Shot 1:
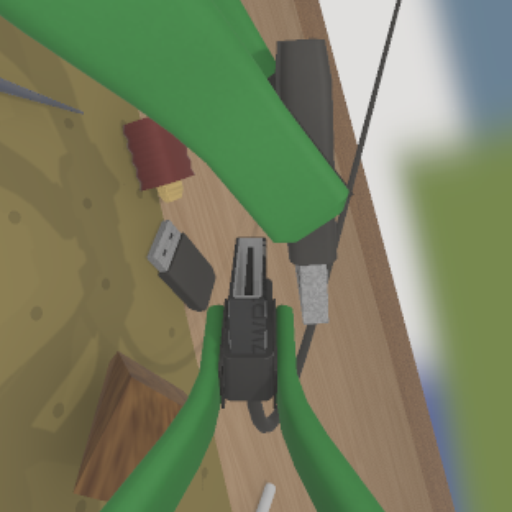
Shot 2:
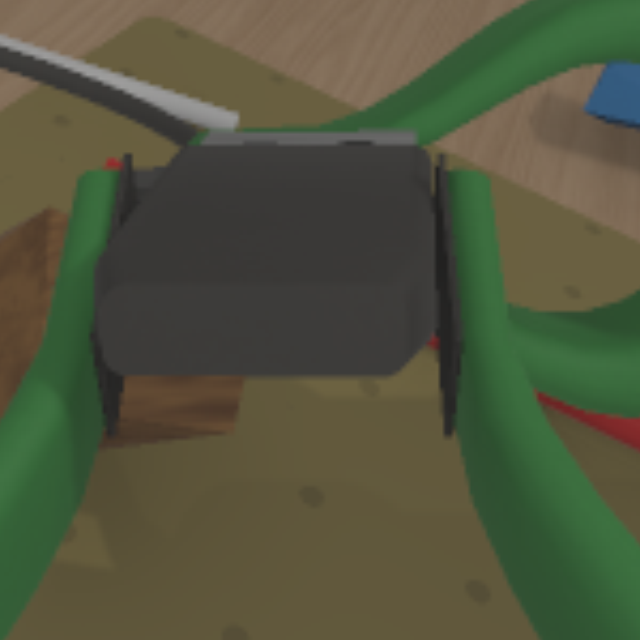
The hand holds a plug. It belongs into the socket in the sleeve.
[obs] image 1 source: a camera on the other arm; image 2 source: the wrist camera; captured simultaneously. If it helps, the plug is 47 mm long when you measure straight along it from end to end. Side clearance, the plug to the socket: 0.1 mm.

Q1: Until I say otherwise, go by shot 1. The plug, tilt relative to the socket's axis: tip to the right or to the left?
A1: right
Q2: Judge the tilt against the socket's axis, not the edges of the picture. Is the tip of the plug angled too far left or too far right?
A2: Too far right
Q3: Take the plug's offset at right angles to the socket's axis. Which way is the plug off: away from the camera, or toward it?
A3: toward
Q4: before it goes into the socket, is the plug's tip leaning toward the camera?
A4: yes
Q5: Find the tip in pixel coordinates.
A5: [309, 290]
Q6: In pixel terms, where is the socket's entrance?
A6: [249, 264]
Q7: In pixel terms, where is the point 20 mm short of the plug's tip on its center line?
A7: [305, 193]
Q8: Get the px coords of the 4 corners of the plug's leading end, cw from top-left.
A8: [294, 263], [314, 262], [328, 323], [303, 325]
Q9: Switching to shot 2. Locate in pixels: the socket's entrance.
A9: [211, 261]
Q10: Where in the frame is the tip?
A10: [312, 150]
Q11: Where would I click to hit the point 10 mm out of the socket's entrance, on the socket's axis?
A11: [202, 290]
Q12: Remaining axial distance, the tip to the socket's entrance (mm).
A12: 1.1 mm
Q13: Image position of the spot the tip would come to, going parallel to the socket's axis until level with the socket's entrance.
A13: [312, 148]
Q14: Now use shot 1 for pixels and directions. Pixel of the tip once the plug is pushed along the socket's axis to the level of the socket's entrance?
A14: [309, 294]
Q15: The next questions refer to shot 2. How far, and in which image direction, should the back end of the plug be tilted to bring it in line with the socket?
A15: 4° to the right
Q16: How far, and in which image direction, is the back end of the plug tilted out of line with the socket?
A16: 4° to the left
